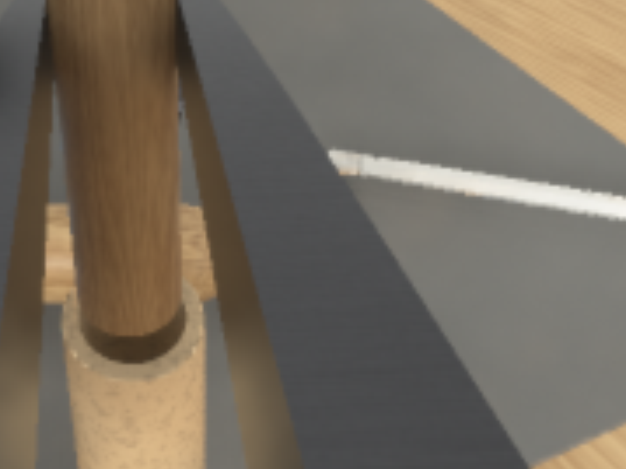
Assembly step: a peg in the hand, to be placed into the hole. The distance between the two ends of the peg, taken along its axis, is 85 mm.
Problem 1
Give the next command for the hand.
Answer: It's lined up and straight, so guide it straight in.

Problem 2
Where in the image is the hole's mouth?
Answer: x=132, y=314

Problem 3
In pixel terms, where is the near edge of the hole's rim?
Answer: x=135, y=364

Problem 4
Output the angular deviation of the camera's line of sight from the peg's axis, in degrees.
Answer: 39 degrees

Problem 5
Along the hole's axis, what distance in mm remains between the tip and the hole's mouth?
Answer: 6.2 mm

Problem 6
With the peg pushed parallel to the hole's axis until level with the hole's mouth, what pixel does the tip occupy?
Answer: x=131, y=316
